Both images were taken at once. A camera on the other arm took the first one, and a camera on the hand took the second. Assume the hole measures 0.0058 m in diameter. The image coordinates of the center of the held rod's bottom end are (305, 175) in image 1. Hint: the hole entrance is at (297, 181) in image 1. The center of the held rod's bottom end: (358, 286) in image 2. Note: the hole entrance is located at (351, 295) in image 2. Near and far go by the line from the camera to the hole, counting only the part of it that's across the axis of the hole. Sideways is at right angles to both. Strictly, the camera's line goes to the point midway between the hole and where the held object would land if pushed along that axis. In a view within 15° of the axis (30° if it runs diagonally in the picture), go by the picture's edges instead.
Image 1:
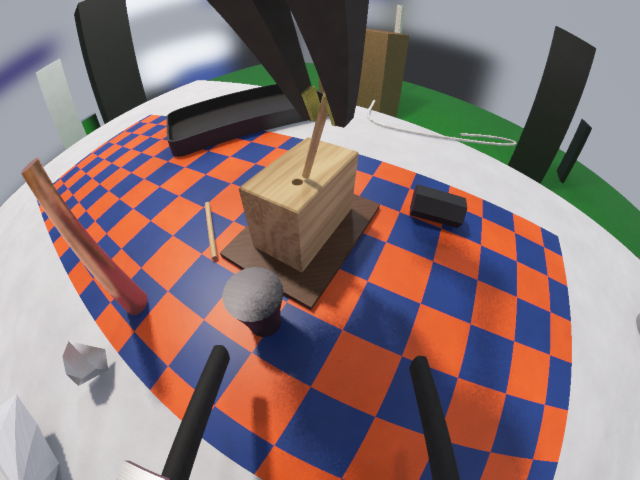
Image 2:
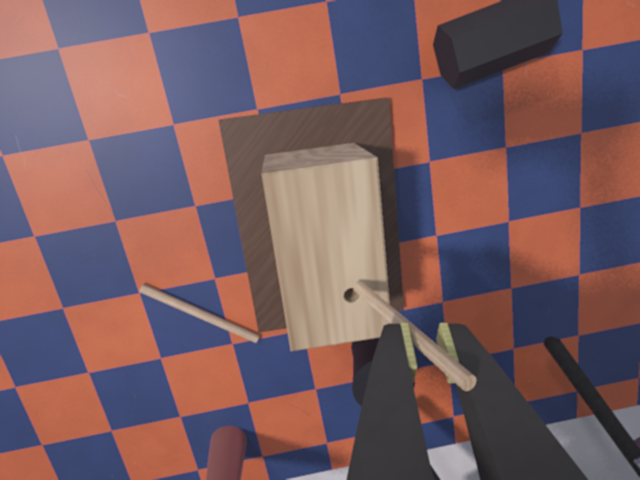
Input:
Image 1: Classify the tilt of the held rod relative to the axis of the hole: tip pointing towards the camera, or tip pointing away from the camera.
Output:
Away
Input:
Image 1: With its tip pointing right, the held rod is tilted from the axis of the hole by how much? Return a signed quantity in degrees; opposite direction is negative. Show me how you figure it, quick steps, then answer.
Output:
Tip at (305, 175)
30 mm back along its center line: (318, 129)
If it were straight, that would be at (304, 122)
The difference has a component of 13.5 px right
At about 2.26 px/mm, that's 13.5 / 2.26 = 6.0 mm
Its tail end leans asin(6.0 / 30) = 12° that way, so its tip points left
So: -12
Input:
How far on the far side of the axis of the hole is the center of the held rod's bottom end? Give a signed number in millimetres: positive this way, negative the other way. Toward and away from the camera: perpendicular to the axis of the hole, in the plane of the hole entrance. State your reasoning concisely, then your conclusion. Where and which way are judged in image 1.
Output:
Image 1: tip at (305, 175), hole at (297, 181)
Image 2: tip at (358, 286), hole at (351, 295)
Let g be the gap along the axis, d the offset away from image 1's camera, and s the offset to the right in image 1
s ≈ 4.4 mm
In image 1 it looks 3.0 mm out along the axis: 0.81 g + 0.59 d - 0.01 s = 3.0
In image 2 it looks -2.0 mm out along the axis: 0.45 g - 0.83 d - 0.34 s = -2.0
Solving: g = 2.4 mm, d = 1.9 mm
So: +1.9
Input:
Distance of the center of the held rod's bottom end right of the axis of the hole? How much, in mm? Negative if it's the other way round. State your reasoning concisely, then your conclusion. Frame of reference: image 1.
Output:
Tip at (305, 175), hole at (297, 181)
Gap along the axis ≈ 2.4 mm
Pushed straight in, it lands at (305, 179)
Its miss has a component of 8.5 px right
Scale that way ≈ 1.92 px/mm
Offset = 8.5 / 1.92 = 4.4 mm
So: +4.4
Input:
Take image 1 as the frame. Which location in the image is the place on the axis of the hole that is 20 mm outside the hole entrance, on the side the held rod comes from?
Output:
(295, 148)
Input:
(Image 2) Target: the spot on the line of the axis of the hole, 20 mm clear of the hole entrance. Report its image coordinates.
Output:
(362, 322)
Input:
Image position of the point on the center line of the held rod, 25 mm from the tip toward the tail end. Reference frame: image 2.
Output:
(394, 318)
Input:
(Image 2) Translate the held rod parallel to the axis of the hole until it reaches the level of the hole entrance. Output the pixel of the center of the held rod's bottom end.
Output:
(357, 284)
